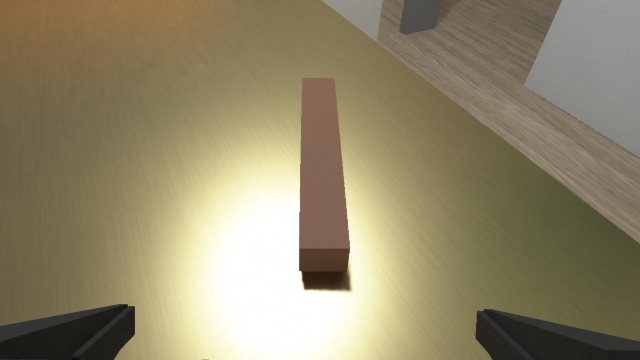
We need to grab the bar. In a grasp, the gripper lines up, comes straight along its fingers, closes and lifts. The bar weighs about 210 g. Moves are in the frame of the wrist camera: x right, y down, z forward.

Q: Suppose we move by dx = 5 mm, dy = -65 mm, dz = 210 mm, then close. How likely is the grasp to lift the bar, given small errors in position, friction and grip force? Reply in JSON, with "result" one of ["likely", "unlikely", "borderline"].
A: {"result": "borderline"}
